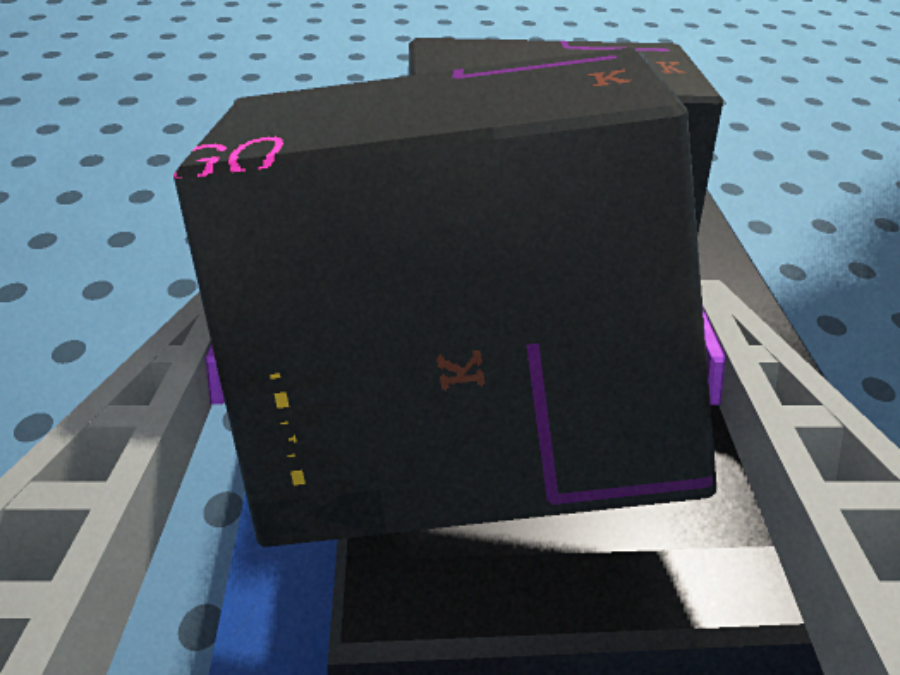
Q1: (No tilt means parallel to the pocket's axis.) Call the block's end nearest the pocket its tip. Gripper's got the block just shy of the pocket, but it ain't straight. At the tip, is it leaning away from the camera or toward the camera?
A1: Toward

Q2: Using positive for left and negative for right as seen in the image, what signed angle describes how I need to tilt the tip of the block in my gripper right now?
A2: 12.2°

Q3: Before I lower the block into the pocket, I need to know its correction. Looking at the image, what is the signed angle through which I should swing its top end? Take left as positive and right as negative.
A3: -12.2°

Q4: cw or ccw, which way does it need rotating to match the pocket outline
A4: ccw

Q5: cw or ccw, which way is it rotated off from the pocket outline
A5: cw

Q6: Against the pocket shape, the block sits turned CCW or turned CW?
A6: CW

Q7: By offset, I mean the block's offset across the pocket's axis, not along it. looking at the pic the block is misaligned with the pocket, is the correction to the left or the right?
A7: to the right

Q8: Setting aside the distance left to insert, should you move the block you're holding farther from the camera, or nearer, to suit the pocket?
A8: Farther

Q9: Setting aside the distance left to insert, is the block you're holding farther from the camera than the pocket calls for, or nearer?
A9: Nearer

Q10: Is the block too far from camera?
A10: No
